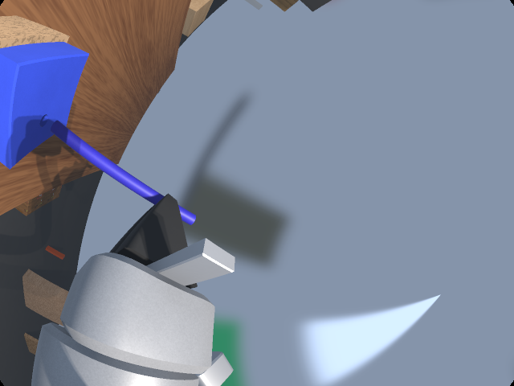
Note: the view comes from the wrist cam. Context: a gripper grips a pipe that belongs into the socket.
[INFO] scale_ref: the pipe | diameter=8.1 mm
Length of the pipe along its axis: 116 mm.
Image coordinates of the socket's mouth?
(44, 120)
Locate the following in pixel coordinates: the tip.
(54, 125)
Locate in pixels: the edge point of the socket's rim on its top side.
(47, 114)
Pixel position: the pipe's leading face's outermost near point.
(52, 124)
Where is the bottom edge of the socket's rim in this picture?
(40, 126)
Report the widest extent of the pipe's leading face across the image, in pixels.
13
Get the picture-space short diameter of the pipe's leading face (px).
5
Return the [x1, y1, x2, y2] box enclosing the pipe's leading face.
[50, 120, 58, 131]
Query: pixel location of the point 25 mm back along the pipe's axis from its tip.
(80, 146)
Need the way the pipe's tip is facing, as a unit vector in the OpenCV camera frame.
[-0.66, -0.51, -0.56]
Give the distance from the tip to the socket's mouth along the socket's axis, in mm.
10.1
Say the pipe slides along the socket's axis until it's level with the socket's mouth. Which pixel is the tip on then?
(44, 119)
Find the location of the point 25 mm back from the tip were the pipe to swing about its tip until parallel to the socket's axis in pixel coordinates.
(81, 142)
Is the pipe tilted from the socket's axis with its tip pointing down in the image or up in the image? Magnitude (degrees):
6.3 degrees up
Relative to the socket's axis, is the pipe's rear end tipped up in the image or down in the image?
down
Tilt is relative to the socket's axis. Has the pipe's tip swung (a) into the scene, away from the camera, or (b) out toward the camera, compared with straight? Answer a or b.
b
